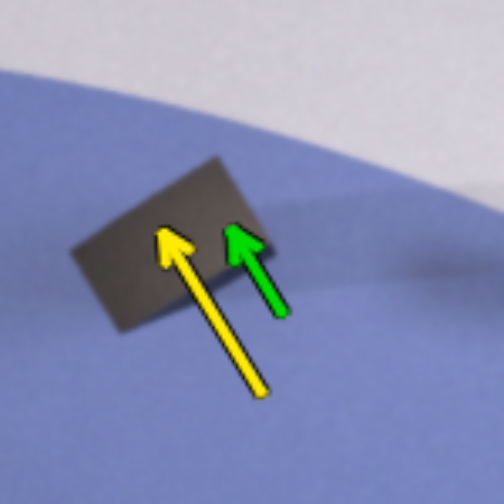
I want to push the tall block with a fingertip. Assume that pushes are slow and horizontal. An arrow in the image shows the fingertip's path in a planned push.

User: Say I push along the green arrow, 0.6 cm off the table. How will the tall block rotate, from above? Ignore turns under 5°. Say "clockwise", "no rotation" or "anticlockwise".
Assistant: anticlockwise
